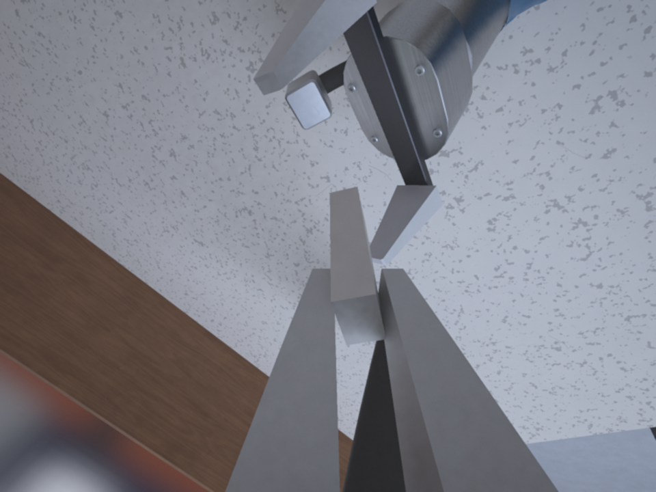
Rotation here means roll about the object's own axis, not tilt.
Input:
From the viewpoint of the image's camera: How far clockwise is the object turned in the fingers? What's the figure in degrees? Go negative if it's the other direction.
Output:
-14

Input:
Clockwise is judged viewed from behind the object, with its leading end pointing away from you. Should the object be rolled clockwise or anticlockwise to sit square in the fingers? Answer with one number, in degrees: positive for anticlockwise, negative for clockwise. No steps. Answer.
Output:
-14
